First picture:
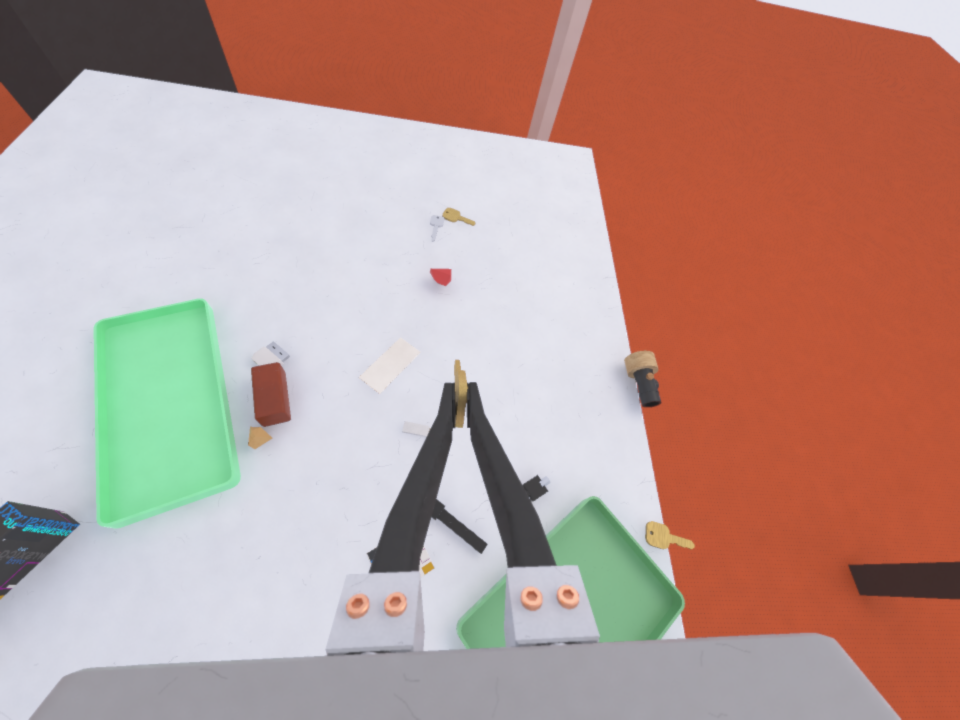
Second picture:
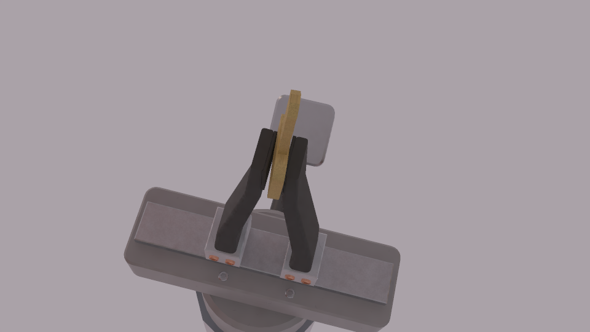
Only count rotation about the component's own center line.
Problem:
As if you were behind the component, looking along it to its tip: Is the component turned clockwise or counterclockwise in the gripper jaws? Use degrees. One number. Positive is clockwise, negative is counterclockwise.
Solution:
6
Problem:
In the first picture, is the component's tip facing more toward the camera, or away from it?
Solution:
away
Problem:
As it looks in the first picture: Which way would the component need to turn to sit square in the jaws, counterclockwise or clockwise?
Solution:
counterclockwise
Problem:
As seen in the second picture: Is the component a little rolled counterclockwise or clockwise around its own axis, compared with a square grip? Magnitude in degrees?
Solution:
counterclockwise, 6°
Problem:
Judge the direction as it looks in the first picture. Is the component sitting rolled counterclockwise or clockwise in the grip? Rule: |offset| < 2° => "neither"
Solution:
clockwise
